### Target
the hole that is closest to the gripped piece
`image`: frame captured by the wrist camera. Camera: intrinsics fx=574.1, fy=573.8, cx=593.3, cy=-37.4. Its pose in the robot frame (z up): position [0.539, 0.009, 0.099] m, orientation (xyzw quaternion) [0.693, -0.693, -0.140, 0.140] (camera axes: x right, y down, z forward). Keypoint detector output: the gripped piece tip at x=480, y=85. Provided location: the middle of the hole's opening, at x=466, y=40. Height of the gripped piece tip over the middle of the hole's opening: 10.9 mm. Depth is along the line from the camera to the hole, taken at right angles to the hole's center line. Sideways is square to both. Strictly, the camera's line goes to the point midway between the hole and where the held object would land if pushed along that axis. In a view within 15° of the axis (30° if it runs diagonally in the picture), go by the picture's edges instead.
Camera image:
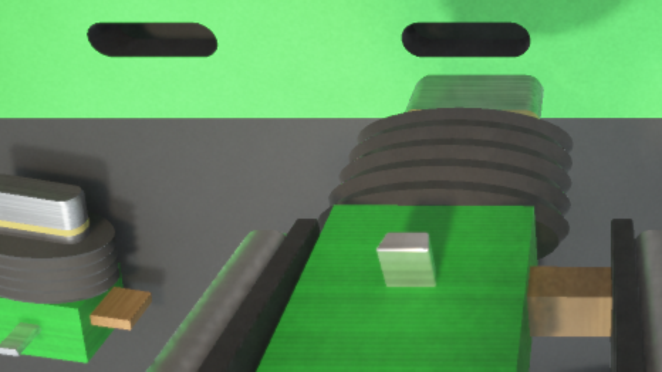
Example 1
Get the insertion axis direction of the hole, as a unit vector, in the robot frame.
[0.00, 0.00, -1.00]
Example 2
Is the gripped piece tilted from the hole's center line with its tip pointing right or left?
Left
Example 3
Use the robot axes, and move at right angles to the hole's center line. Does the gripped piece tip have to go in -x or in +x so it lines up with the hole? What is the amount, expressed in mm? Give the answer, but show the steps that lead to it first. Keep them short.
Move right ≈ -4.8 mm, along [-0.36, -0.93, 0.00]
Move away from the camera ≈ -0.1 mm, along [-0.93, 0.36, 0.00]
x: -4.8 × -0.36 + -0.1 × -0.93 = 1.8 mm
So: +x, 1.8 mm
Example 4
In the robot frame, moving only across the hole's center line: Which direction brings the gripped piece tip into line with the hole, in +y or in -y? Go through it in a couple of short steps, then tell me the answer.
Move right ≈ -4.8 mm, along [-0.36, -0.93, 0.00]
Move away from the camera ≈ -0.1 mm, along [-0.93, 0.36, 0.00]
y: -4.8 × -0.93 + -0.1 × 0.36 = 4.4 mm
So: +y
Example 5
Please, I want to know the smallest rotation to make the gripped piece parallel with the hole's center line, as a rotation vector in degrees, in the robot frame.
[0, 6, 0]
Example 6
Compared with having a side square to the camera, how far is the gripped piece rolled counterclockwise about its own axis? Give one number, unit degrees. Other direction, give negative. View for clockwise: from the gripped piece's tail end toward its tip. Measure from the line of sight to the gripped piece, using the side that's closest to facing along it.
16
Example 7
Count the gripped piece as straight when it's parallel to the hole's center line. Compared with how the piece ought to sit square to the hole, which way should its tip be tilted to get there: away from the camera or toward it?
Away from the camera
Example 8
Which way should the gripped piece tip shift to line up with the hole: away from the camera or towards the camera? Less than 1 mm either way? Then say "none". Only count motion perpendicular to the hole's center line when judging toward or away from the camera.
none
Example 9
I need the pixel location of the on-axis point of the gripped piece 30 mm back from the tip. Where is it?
x=434, y=264
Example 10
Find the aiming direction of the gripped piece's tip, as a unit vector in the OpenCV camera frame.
[0.00, -0.48, 0.88]
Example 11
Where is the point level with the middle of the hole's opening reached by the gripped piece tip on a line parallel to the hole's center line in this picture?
x=491, y=49
